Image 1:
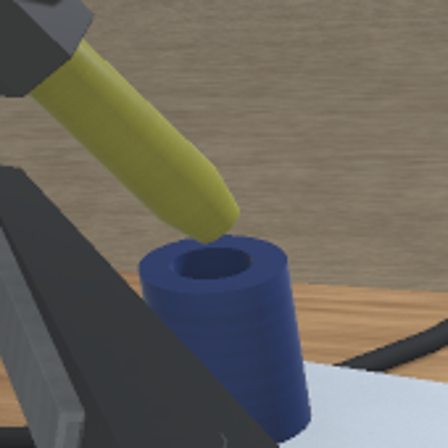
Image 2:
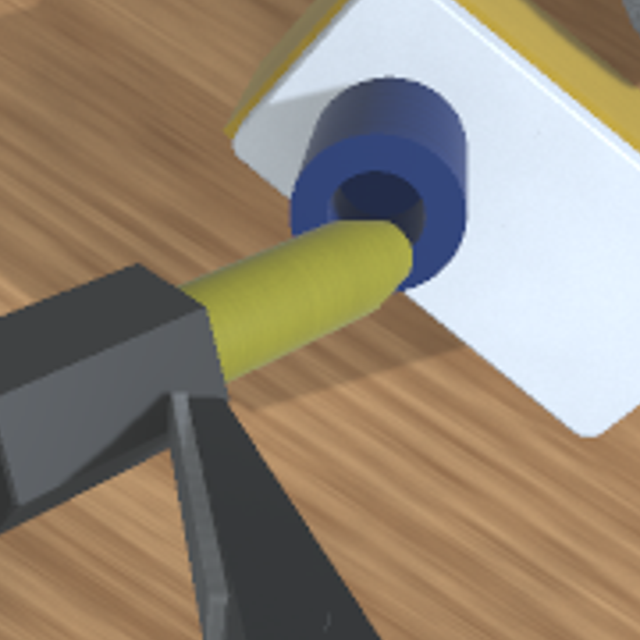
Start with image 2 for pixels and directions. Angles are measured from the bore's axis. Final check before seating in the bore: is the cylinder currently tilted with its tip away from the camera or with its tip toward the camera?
It is tilted with its tip 3° toward the camera.
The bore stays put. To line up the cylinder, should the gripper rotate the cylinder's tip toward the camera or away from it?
Rotate the tip 3° away from the camera.
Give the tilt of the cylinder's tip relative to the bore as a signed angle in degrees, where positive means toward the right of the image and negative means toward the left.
+34°
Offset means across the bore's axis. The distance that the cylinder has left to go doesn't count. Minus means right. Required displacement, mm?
2.3 mm
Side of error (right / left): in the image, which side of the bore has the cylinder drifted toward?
Right
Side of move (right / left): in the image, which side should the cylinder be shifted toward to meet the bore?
Left
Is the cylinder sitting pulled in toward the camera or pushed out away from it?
Pushed out away from the camera, 2.3 mm.
